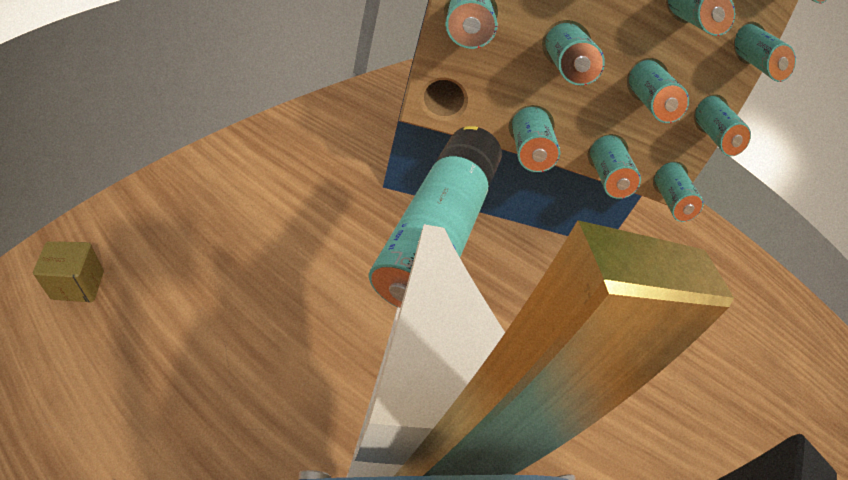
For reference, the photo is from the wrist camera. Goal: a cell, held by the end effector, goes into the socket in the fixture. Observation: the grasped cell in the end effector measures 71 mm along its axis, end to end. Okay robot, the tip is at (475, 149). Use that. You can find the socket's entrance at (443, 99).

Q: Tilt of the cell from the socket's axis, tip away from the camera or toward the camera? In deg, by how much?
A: toward, 4°
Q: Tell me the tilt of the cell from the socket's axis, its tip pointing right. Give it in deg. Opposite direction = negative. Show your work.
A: Tip at (475, 149)
50 mm back along its center line: (429, 239)
If it were straight, that would be at (475, 239)
The difference has a component of 46.1 px left
At about 3.41 px/mm, that's 46.1 / 3.41 = 13.5 mm
Its tail end leans asin(13.5 / 50) = 16° that way, so its tip points right
Answer: +16
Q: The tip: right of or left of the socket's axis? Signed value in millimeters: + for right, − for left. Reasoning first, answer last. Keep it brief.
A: Tip at (475, 149), socket at (443, 99)
Gap along the axis ≈ 60.1 mm
Pushed straight in, it lands at (474, 89)
Its miss has a component of 29.7 px right
Scale that way ≈ 1.93 px/mm
Offset = 29.7 / 1.93 = 15.4 mm
Answer: +15.4
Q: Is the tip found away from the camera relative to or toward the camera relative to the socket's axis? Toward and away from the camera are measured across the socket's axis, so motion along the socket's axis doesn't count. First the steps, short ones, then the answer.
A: Tip at (475, 149), socket at (443, 99)
Gap along the axis ≈ 60.1 mm
Pushed straight in, it lands at (474, 89)
Its miss has a component of 11.9 px toward the camera
Scale that way ≈ 1.74 px/mm
Offset = 11.9 / 1.74 = 6.8 mm
Answer: toward
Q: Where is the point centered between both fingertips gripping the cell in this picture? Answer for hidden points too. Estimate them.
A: (418, 268)
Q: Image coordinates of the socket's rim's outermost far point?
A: (443, 117)
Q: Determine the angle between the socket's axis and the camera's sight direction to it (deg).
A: 24°
